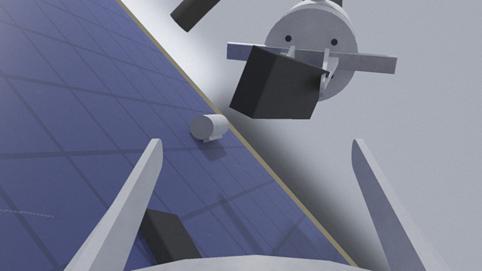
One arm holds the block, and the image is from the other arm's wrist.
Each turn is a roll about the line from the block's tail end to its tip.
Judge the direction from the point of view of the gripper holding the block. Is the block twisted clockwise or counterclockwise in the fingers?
Counterclockwise
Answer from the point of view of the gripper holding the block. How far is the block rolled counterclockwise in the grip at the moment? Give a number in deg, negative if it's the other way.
17.7
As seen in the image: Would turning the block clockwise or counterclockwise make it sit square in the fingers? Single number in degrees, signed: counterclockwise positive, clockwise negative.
17.7
